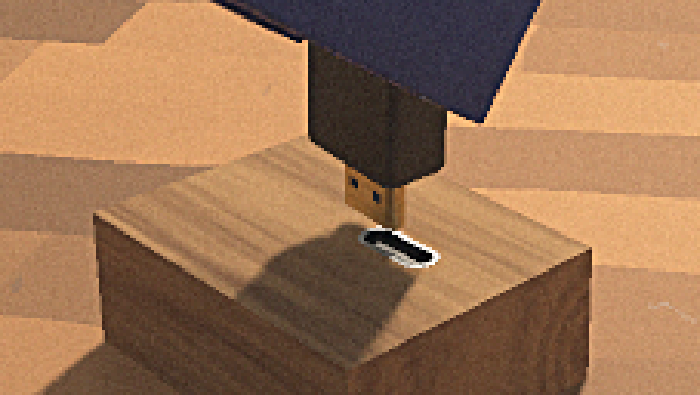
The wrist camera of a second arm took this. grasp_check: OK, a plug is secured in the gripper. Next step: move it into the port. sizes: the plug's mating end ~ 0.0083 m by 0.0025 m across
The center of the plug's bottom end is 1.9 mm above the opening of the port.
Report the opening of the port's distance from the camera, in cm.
17.0 cm
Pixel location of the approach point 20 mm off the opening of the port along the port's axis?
(395, 65)
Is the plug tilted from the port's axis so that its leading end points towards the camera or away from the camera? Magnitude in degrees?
away, 4°
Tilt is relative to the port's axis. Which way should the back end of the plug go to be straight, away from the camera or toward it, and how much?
Away from the camera, 4 degrees.
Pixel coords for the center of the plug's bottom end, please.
(374, 213)
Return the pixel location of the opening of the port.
(398, 247)
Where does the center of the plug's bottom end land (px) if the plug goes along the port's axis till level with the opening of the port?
(374, 229)
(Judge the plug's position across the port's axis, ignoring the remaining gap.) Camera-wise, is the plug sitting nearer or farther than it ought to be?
farther
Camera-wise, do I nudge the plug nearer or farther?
nearer
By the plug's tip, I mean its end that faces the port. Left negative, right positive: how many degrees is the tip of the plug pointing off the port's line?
-2°
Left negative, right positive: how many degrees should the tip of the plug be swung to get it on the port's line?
2°
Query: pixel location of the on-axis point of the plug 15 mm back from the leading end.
(377, 84)
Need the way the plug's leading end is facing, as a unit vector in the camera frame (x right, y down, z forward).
[-0.07, 0.90, 0.42]
